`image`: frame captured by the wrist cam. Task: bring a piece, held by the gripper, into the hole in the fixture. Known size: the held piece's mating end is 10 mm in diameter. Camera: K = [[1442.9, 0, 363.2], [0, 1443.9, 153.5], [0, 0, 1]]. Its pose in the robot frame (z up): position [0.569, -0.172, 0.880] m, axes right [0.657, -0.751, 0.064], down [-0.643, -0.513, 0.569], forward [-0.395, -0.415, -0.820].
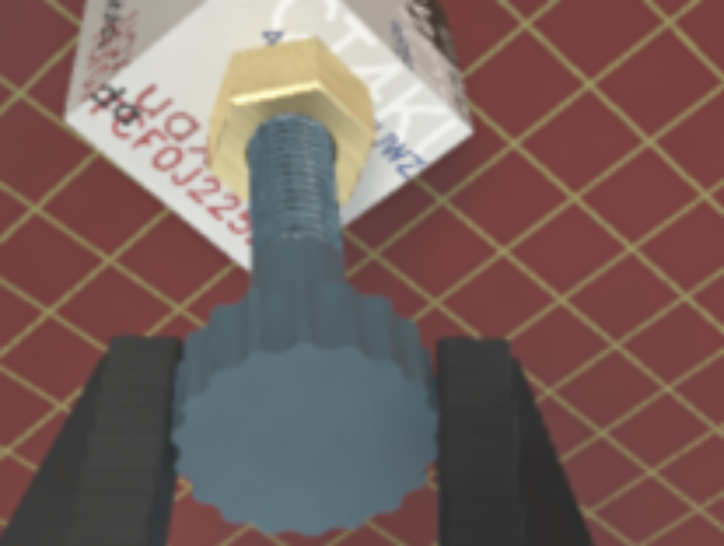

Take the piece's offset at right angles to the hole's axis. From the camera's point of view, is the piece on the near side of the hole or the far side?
The near side.
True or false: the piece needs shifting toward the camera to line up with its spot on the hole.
False
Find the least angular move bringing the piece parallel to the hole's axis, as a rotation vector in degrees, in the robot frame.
[0, -1, 0]
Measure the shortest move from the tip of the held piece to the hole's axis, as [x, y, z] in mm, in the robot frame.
[-0.9, -0.9, 0.0]
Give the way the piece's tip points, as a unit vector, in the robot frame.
[-0.01, 0.01, -1.00]
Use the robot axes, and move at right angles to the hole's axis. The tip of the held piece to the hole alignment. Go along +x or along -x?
-x
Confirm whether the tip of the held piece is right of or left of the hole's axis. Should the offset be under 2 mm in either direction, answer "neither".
neither
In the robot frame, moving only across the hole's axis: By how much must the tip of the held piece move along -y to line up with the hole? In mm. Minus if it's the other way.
0.9
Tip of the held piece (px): (290, 146)
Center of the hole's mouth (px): (291, 154)
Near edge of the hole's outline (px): (290, 115)
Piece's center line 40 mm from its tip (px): (305, 391)
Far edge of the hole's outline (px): (293, 192)
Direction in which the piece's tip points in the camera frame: [-0.08, -0.57, 0.82]
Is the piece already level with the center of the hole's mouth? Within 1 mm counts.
Yes
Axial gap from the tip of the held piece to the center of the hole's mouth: 0.2 mm
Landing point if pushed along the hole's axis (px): (290, 145)
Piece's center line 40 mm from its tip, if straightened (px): (300, 392)
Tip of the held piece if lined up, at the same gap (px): (291, 155)
